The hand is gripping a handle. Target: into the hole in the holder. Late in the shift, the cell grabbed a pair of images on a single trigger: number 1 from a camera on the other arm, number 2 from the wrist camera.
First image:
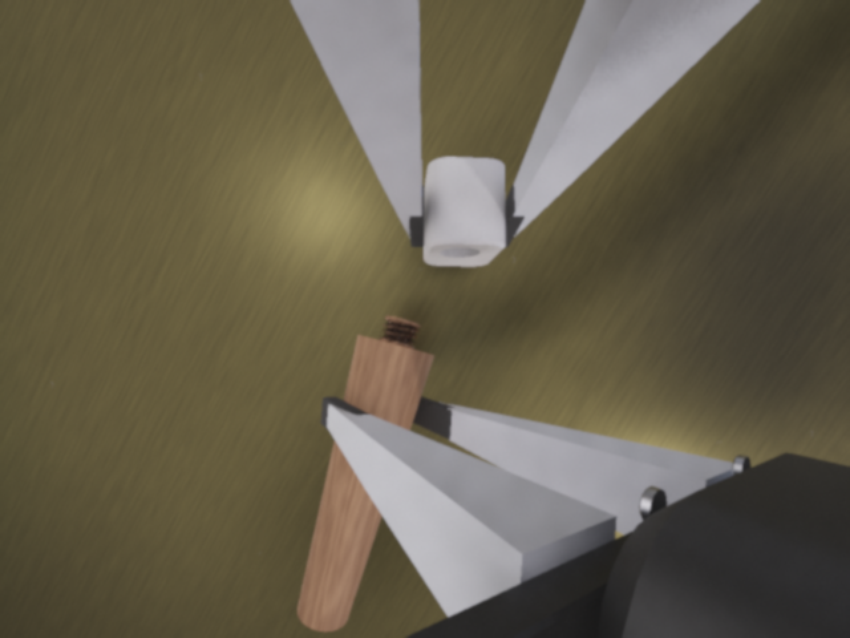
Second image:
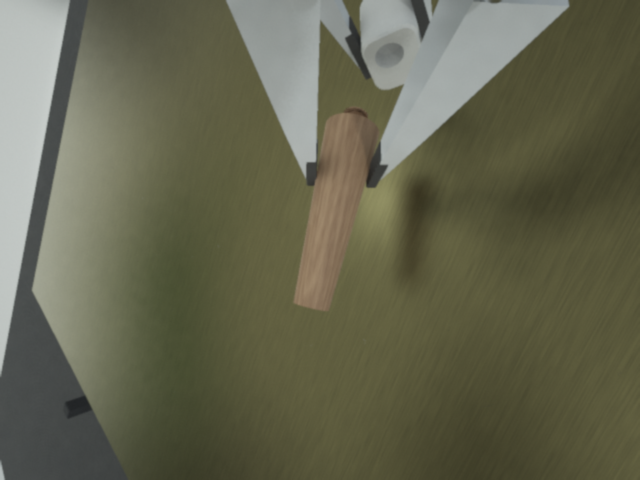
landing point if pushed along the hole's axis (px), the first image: (404, 253)
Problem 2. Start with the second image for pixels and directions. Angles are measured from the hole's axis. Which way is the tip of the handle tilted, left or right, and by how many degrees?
Right, 14 degrees
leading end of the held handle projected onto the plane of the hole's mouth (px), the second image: (354, 76)
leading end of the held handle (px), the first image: (403, 320)
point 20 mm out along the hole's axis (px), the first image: (460, 299)
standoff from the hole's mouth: 28.7 mm
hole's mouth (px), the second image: (389, 56)
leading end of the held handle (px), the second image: (355, 114)
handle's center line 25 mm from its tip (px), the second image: (347, 151)
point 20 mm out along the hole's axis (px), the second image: (391, 83)
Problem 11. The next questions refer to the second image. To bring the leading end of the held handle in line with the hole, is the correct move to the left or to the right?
right
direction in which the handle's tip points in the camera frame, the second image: [0.23, -0.96, 0.15]
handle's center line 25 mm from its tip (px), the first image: (387, 378)
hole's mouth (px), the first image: (460, 252)
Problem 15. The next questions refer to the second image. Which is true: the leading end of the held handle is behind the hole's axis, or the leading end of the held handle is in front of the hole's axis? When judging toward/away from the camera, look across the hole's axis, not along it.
behind
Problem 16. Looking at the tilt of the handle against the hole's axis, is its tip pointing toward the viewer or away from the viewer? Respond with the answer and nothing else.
toward
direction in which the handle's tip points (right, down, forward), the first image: [0.26, -0.96, 0.10]
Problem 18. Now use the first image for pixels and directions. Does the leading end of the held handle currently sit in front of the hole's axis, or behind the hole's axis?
behind
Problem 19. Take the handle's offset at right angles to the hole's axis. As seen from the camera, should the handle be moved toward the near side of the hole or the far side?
near
